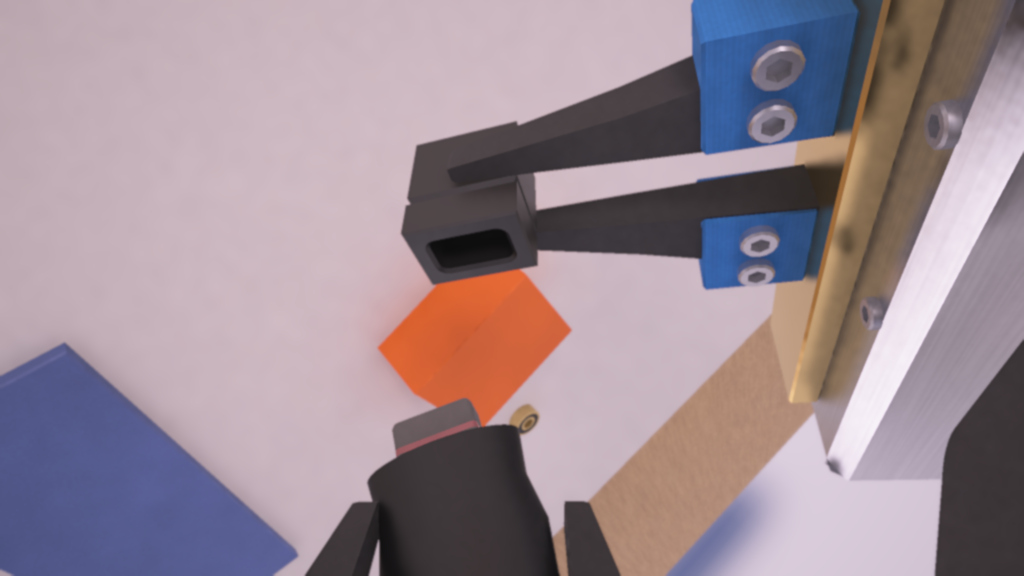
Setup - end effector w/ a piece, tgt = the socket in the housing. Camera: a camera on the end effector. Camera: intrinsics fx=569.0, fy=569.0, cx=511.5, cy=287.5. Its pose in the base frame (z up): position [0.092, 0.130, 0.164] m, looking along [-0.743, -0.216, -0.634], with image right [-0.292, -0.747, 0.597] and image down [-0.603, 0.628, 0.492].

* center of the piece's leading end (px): (435, 419)
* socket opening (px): (471, 252)
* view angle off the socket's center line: 48°
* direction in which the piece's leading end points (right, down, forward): [-0.28, -0.70, 0.66]
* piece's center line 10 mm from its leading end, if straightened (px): (428, 493)
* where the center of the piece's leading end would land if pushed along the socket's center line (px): (449, 272)
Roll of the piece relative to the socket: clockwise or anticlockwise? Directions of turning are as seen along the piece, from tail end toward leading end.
clockwise
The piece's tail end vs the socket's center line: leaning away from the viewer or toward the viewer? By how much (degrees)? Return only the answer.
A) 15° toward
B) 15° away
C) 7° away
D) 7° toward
D
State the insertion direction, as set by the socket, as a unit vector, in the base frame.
[0.00, -0.63, -0.78]
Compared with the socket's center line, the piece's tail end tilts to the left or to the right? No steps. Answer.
right
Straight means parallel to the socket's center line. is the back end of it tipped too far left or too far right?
right
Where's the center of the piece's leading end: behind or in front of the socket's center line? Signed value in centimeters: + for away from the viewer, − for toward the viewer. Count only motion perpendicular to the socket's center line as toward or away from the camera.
0.55
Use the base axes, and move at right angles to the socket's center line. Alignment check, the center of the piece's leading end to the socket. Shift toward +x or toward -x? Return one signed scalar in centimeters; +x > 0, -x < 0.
0.37
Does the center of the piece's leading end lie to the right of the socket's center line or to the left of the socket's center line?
left
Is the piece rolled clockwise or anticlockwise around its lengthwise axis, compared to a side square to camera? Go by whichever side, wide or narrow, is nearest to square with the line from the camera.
anticlockwise
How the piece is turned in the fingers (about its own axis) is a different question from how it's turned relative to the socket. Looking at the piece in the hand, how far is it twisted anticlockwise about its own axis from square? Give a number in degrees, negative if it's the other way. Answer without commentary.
12
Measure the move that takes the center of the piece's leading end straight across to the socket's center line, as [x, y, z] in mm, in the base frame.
[3.7, -4.0, 3.2]
